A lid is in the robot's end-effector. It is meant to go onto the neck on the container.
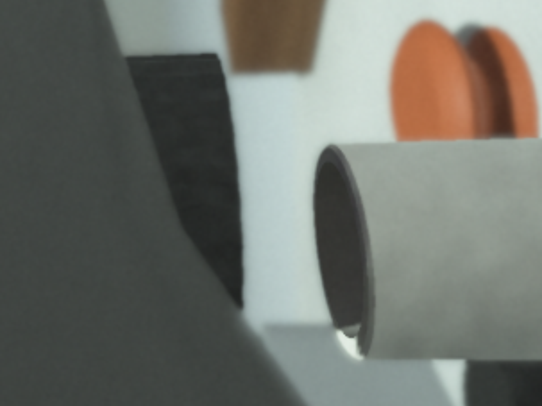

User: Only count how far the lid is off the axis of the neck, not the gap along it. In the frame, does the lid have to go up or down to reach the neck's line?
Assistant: It has to go down in the frame.
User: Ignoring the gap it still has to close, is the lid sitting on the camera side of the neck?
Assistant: No
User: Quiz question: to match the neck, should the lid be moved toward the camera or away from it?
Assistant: Toward it
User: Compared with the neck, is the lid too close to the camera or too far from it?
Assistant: Too far
